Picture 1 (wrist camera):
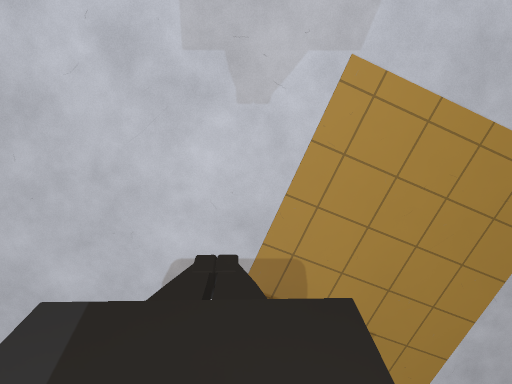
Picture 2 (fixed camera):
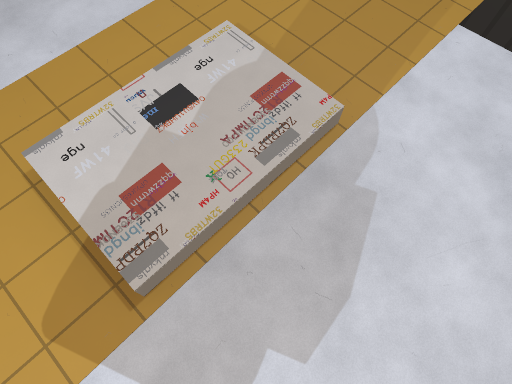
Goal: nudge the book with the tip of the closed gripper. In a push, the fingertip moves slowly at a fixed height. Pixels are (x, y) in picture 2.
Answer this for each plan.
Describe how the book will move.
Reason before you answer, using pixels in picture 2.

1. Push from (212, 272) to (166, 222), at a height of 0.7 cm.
Center of mass: (192, 136)
Looking along the push, its line passes 5.4 cm left of the center of mass.
Pushing on the left turns it clockwise.
Answer: It slides, and turns clockwise by about 15° (seen from above).
